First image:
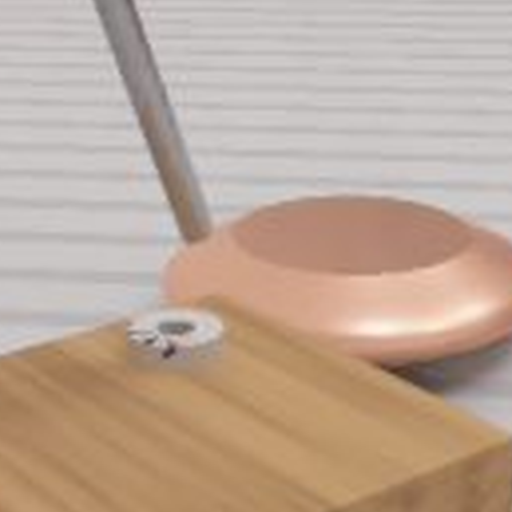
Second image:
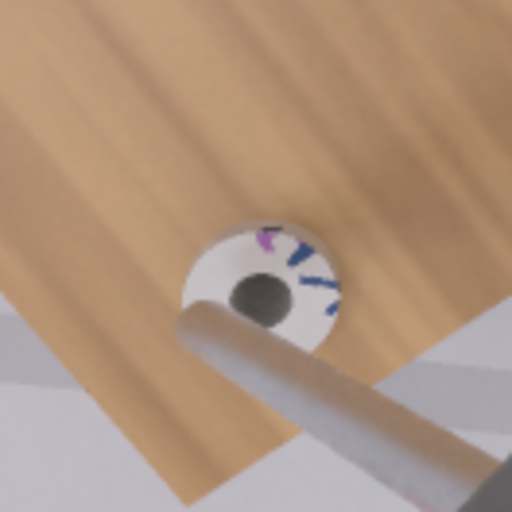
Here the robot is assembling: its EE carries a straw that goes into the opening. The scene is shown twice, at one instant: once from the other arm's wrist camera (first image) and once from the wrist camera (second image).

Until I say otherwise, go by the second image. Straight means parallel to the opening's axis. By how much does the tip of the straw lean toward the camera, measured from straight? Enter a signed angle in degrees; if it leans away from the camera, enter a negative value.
-16°
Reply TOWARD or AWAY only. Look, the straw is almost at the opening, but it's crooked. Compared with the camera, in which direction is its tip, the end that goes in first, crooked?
AWAY
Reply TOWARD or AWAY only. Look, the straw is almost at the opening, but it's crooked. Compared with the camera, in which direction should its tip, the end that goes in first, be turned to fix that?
TOWARD
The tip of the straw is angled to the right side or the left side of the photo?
It is angled to the left side.
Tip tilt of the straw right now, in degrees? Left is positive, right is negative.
+13°
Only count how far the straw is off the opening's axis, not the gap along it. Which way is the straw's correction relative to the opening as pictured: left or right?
Right
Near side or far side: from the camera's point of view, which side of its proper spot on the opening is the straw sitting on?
Near side
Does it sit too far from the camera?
No.
